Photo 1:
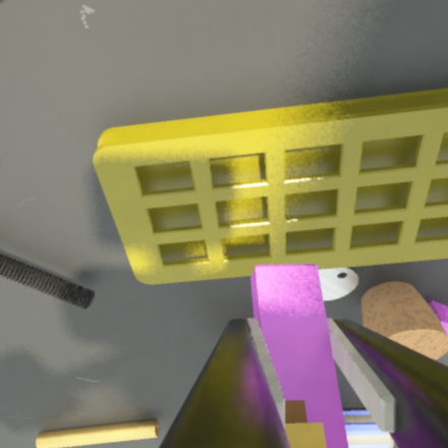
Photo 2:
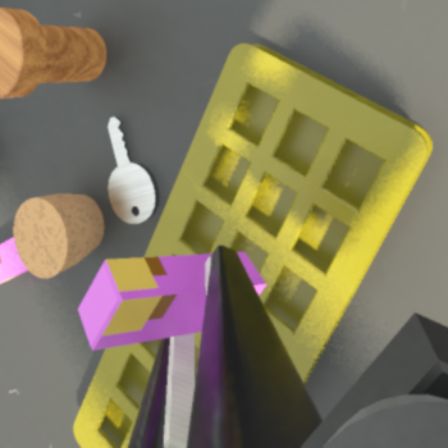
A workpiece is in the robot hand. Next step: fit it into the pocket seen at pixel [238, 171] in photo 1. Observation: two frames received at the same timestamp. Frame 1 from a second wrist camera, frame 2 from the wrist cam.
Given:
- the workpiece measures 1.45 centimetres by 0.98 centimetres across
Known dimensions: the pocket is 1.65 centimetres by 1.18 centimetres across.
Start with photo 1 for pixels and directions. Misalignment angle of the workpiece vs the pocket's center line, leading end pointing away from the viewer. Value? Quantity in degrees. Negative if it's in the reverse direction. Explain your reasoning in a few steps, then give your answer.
If it were straight, the workpiece would be seen about 54° from end-on
It's seen about 75° from end-on
Its tail end leans 75 - 54 = 21° away from the viewer, so its leading end points toward the viewer
Final answer: -21

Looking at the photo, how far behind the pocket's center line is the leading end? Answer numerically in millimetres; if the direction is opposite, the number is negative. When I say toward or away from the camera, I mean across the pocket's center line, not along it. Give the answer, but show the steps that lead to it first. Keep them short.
Photo 1: leading end at (282, 269), pocket at (238, 171)
Photo 2: leading end at (242, 288), pocket at (318, 239)
Let g be the gap along the axis, d the offset away from photo 1's camera, and s the offset to the right in photo 1
s ≈ 7.4 mm
In photo 1 it looks 24.9 mm out along the axis: 0.65 g + 0.76 d - 0.03 s = 24.9
In photo 2 it looks -2.2 mm across the axis (down is positive): -0.91 d + 0.41 s = -2.2
Solving: g = 31.9 mm, d = 5.8 mm
Final answer: 5.8

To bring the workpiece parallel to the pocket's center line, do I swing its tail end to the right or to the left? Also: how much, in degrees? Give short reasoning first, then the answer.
Leading end at (282, 269)
30 mm back along its center line: (301, 415)
If it were straight, that would be at (308, 403)
The difference has a component of 8.2 px to the left
At about 5.16 px/mm, that's 8.2 / 5.16 = 1.6 mm
Its tail end leans asin(1.6 / 30) = 3° that way, so its leading end points to the right
Final answer: 3° right

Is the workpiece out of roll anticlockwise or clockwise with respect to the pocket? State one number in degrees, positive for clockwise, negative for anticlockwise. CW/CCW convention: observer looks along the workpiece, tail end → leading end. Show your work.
Across its leading end, its midline runs from (255, 270) to (309, 269)
Matched to the pocket, that would run from (254, 271) to (310, 267)
So it's rolled about 8° clockwise
Final answer: 8
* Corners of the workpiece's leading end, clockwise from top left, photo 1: (257, 265), (313, 263), (305, 273), (252, 275)
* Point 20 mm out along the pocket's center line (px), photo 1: (244, 221)
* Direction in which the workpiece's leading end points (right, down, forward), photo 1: [-0.02, -0.85, 0.52]
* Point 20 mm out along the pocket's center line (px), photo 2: (292, 260)
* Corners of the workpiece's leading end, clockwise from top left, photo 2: (246, 255), (265, 283), (239, 321), (221, 292)
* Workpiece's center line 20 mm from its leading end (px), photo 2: (179, 295)
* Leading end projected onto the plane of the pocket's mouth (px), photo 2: (292, 249)
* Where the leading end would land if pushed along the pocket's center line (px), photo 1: (265, 182)
